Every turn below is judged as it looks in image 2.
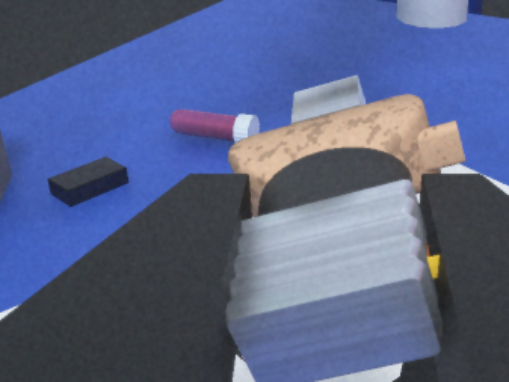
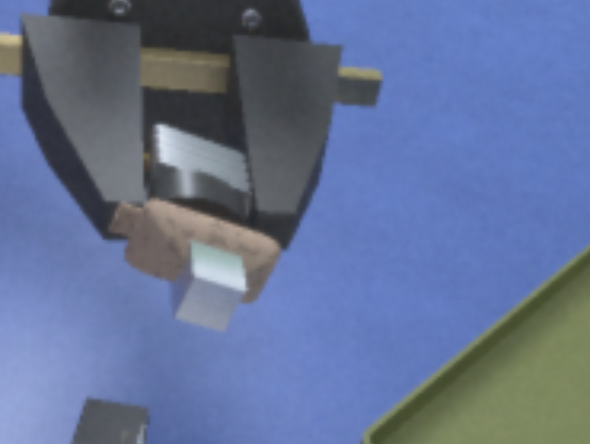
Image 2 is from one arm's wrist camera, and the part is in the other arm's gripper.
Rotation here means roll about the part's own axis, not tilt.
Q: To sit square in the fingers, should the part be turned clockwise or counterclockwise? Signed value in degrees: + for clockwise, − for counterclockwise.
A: -17

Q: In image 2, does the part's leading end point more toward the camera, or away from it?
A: toward
